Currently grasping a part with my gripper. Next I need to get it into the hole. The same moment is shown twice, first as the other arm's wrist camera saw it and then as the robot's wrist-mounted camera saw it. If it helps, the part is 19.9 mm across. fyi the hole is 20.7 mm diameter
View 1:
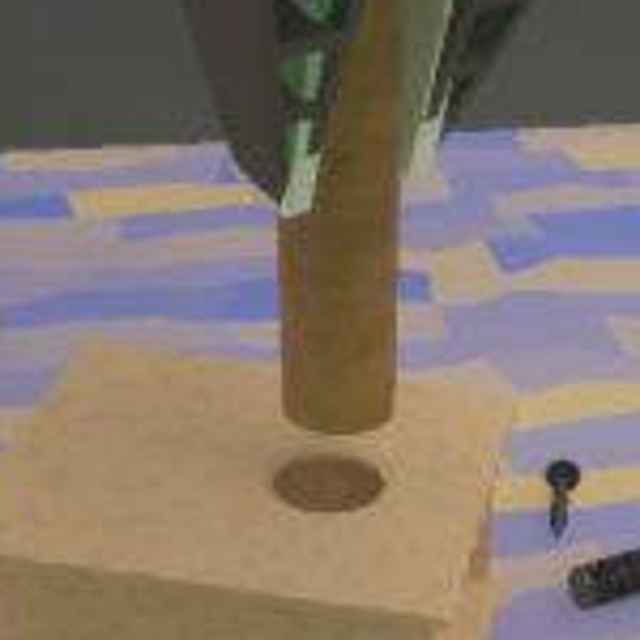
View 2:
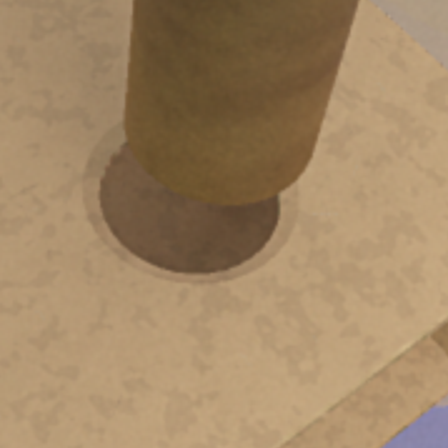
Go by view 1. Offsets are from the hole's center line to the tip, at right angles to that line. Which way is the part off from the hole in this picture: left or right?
right

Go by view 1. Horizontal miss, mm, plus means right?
2.0 mm

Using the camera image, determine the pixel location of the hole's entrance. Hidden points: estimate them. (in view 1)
(328, 476)

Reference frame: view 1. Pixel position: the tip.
(338, 406)

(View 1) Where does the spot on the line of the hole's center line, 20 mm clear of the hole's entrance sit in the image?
(327, 377)

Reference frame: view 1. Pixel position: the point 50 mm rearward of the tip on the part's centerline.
(337, 123)

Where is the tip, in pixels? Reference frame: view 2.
(220, 124)

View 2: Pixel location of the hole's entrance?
(191, 190)

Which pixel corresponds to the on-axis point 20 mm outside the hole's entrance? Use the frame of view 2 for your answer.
(208, 82)

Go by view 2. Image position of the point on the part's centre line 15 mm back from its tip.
(237, 33)

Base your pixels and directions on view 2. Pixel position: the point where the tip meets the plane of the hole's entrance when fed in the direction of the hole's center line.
(206, 197)

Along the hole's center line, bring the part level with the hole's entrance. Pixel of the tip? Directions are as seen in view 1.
(339, 475)
